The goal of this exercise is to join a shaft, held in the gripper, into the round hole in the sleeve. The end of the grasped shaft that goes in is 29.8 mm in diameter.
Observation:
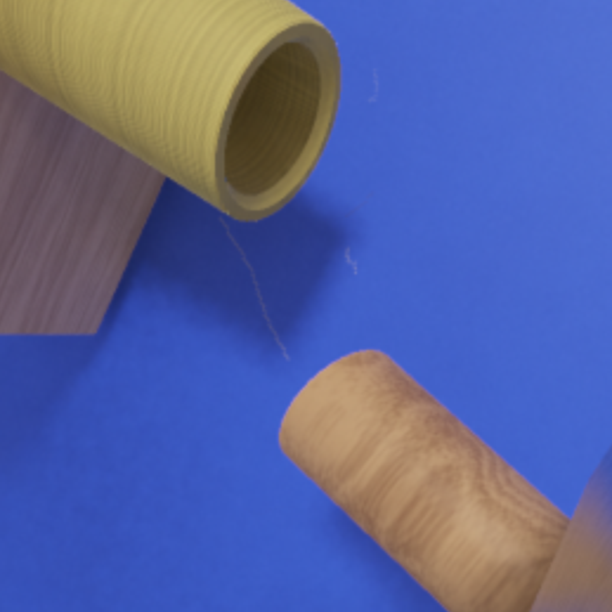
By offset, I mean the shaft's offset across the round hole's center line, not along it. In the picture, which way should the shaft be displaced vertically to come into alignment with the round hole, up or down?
Up

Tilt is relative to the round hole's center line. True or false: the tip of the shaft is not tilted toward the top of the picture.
False

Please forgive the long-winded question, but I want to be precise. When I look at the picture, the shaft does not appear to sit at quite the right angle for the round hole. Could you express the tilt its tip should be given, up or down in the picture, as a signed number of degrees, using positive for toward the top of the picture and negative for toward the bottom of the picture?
-8°

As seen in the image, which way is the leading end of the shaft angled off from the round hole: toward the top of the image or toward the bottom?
top

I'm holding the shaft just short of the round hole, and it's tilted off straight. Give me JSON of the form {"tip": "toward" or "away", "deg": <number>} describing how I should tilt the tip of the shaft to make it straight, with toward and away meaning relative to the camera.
{"tip": "toward", "deg": 17}

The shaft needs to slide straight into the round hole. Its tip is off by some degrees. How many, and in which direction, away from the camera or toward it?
17 degrees, away from the camera.

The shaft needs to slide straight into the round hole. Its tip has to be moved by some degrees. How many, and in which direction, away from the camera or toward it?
17 degrees, toward the camera.

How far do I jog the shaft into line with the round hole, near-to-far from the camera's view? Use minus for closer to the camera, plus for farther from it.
-4 mm
